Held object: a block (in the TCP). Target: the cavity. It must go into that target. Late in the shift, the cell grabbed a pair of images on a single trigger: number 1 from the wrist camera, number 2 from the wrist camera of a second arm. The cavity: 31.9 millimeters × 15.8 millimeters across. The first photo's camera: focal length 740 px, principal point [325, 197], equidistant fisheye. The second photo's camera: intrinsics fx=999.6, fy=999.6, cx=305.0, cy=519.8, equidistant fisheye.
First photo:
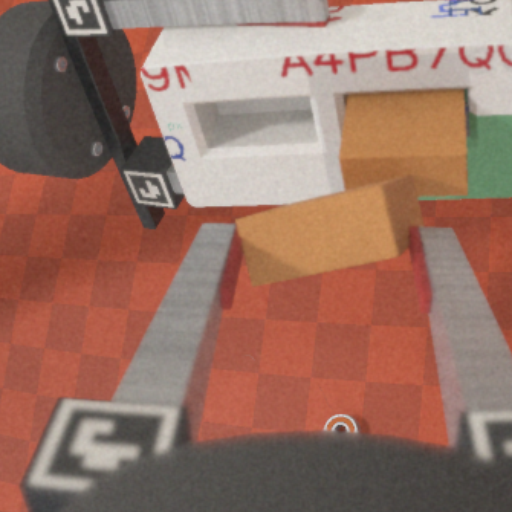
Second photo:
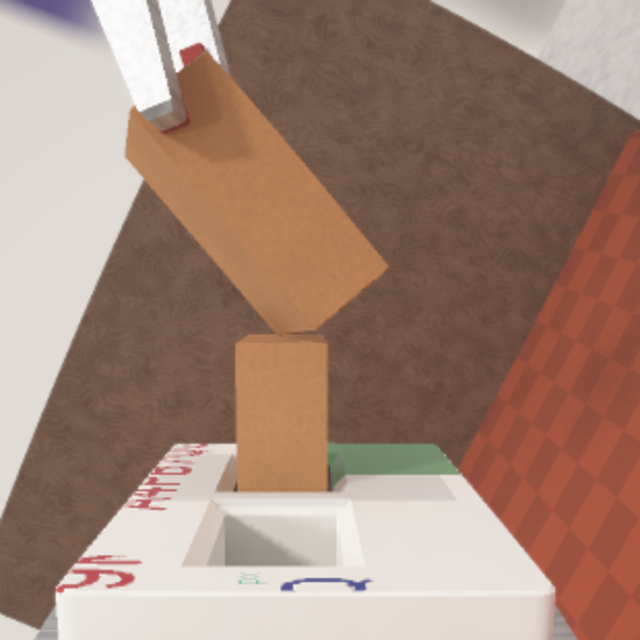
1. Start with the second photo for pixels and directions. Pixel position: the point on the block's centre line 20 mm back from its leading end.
[243, 202]
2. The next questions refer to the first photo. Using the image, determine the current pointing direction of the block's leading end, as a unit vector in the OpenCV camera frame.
[0.26, -0.08, 0.96]
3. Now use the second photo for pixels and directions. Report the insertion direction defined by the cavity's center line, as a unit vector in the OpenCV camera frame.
[0.00, 0.97, 0.23]
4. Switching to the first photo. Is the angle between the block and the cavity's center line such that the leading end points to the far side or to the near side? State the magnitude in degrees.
37 degrees to the far side
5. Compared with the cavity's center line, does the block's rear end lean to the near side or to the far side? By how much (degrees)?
37 degrees to the near side
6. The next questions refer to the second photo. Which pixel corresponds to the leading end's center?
[329, 305]
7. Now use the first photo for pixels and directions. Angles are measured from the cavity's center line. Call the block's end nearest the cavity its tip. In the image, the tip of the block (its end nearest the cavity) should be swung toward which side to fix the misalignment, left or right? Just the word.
left
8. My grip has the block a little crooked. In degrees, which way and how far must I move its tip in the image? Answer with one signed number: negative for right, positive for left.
16°
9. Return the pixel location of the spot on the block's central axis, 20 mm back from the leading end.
[338, 226]
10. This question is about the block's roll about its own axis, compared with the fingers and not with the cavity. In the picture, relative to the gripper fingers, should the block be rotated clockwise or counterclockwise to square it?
It should be rotated clockwise.
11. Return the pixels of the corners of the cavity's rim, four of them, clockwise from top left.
[191, 108], [308, 100], [318, 147], [206, 153]
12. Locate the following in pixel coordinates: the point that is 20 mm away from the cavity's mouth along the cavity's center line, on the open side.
[239, 178]
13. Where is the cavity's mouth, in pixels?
[254, 127]
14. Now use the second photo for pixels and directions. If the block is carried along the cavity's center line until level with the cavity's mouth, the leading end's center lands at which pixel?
[328, 483]
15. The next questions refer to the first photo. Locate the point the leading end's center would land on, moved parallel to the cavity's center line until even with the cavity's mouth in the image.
[367, 143]
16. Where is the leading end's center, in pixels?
[359, 216]
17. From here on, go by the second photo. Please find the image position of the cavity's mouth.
[277, 528]
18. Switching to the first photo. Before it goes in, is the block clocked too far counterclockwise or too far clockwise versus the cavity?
counterclockwise
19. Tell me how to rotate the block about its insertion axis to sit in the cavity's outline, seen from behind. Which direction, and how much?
Clockwise, 13 degrees
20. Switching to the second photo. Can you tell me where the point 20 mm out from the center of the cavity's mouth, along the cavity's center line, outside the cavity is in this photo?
[276, 366]
